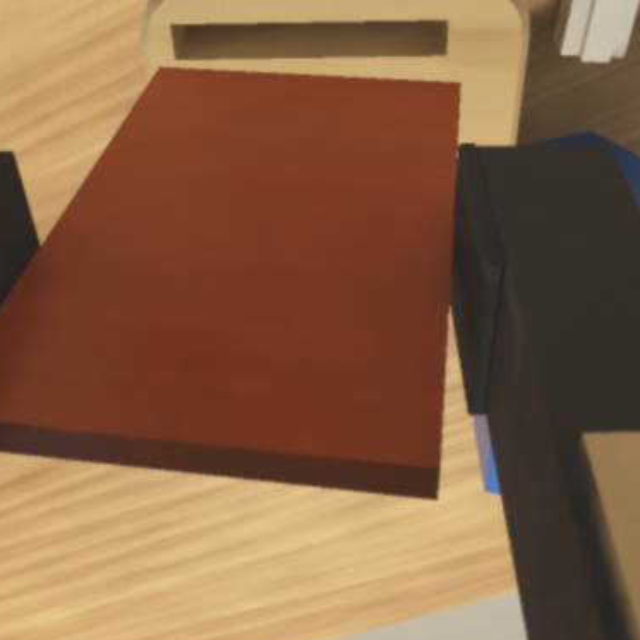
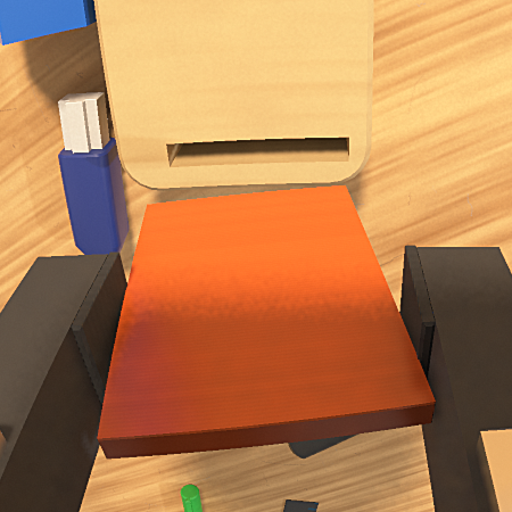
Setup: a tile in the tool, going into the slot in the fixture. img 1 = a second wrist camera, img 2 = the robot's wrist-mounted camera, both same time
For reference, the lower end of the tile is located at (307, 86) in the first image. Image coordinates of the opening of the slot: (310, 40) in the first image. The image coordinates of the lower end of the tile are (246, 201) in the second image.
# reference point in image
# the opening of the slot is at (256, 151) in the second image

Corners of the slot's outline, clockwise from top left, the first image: (169, 24), (449, 19), (446, 56), (174, 60)
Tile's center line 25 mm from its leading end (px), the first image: (271, 192)
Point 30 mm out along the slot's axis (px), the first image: (305, 140)
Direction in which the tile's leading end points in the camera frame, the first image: [0.14, -0.60, 0.79]
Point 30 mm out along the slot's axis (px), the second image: (241, 211)
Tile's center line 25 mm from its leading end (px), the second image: (251, 267)
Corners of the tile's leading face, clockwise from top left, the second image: (147, 204), (345, 184), (345, 201), (150, 220)
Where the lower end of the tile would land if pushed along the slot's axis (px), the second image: (256, 162)
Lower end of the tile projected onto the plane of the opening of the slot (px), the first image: (310, 23)
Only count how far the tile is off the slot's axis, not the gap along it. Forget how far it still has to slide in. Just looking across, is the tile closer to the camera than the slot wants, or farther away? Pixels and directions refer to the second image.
farther away
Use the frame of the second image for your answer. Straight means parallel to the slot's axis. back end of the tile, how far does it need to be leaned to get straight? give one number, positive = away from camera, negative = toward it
+2.9°
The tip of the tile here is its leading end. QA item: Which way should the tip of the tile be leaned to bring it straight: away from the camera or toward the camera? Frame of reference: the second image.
The tip should be leaned 2.9° toward the camera.
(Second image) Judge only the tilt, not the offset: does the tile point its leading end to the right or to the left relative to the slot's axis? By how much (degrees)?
7.9° left
